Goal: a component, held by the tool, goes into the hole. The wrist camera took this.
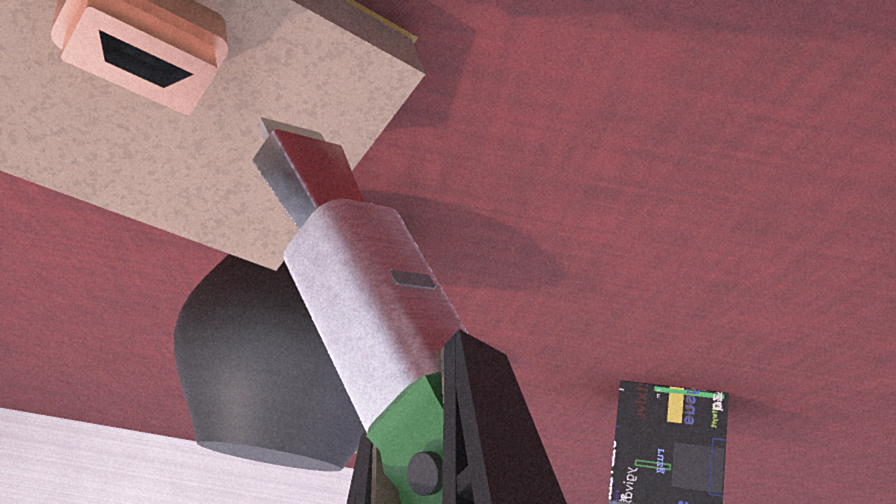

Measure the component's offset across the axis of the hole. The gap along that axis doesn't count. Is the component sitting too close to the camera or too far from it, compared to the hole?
Too far
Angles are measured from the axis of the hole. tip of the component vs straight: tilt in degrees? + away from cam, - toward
-10°
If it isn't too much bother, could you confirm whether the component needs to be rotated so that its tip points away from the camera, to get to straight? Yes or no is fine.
Yes
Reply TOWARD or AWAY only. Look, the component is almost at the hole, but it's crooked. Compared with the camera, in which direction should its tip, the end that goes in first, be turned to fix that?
AWAY
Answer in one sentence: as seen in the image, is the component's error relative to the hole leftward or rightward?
Its error is rightward.
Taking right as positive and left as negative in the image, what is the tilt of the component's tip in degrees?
-15°
